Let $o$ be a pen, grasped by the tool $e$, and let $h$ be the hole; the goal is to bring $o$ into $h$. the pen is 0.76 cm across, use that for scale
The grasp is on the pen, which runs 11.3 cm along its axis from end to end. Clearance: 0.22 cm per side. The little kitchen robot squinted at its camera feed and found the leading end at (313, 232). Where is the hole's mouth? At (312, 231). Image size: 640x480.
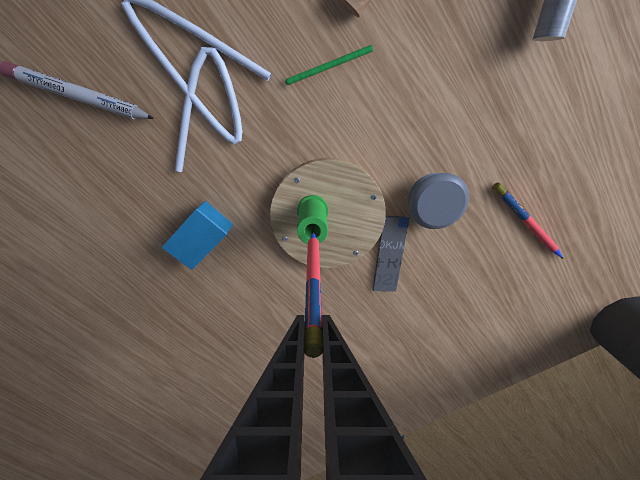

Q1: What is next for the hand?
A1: It's lined up and straight, so slide it straight in.
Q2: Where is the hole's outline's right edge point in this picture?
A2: (320, 231)
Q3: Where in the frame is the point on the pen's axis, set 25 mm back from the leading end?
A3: (313, 248)
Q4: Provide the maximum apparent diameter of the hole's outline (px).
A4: 16
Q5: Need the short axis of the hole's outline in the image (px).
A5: 15
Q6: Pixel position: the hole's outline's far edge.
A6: (312, 238)
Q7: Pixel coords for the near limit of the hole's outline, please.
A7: (312, 223)
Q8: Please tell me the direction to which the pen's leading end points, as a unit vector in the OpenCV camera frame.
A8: [0.00, -0.41, 0.91]
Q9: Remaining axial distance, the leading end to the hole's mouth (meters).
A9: 0.0012 m
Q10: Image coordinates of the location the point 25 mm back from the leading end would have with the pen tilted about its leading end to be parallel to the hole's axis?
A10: (313, 248)
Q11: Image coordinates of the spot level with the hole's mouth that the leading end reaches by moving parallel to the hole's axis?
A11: (313, 231)
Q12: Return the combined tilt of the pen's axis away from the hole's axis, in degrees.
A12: 0
